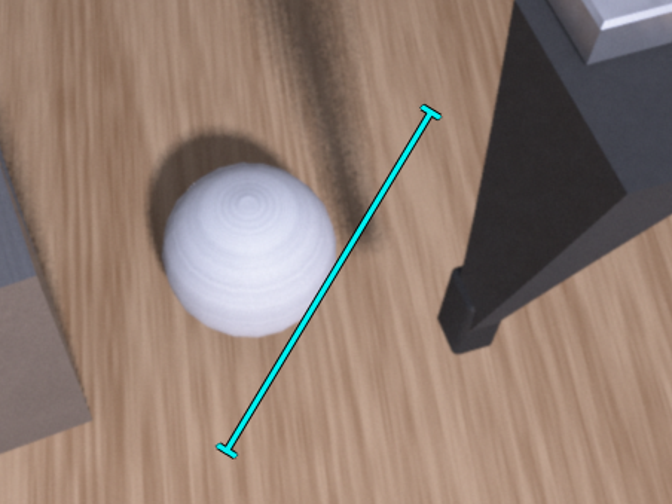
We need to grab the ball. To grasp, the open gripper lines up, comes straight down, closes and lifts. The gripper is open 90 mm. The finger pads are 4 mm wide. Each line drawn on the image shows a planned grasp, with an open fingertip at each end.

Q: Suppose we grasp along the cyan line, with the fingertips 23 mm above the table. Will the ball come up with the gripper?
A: No.
